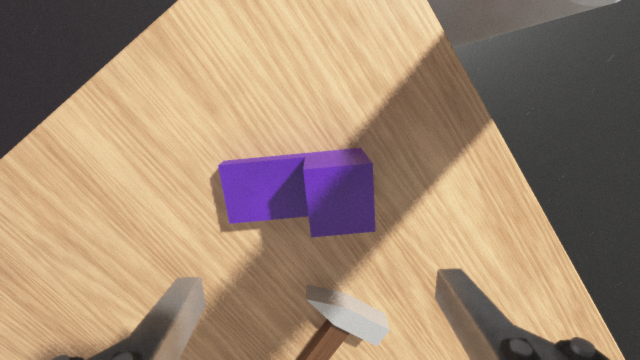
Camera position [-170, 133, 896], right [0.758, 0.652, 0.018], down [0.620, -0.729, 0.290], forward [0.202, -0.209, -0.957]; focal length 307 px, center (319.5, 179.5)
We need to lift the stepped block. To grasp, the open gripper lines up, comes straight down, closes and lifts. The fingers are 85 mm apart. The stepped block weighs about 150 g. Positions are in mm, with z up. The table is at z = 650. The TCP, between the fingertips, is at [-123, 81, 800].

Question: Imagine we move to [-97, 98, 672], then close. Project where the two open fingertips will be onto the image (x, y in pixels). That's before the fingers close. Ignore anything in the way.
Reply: [301, 190] and [411, 186]

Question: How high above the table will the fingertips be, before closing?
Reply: 22 mm

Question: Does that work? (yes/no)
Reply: yes
